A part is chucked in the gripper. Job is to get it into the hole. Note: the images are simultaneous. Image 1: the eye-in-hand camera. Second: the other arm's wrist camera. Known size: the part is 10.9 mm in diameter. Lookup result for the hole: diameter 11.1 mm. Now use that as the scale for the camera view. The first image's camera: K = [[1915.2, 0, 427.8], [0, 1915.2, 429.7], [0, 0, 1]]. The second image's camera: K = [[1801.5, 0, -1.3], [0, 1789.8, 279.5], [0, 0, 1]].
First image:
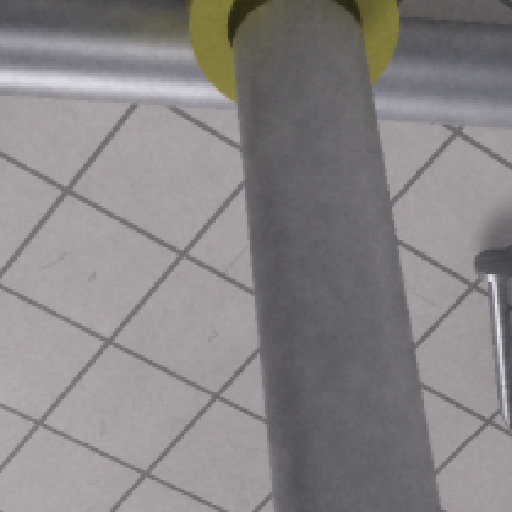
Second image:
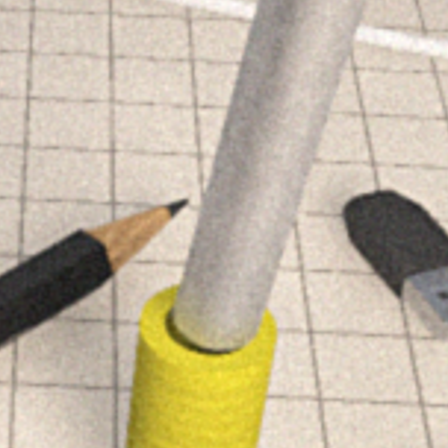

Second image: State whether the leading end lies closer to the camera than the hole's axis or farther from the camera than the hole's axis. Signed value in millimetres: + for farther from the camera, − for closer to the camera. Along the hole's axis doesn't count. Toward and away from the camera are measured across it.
-1
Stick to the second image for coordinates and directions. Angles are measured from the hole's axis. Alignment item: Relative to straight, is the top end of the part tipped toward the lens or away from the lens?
The top end is tipped 5° toward the lens.
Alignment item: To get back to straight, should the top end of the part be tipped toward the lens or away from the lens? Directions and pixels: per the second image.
The top end should be tipped 5° away from the lens.
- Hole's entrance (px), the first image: (294, 27)
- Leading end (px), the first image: (298, 49)
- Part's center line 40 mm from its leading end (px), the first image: (344, 413)
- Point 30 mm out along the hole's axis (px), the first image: (321, 242)
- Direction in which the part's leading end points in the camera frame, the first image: [-0.12, -0.75, 0.65]
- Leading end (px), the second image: (215, 317)
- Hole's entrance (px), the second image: (208, 325)
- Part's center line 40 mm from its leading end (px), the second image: (290, 69)
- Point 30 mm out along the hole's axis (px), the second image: (236, 130)
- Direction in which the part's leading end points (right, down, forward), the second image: [-0.12, 0.69, 0.71]
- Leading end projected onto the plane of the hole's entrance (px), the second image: (214, 329)
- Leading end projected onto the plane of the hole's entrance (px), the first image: (297, 37)
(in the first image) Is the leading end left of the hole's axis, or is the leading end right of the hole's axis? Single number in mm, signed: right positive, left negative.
0
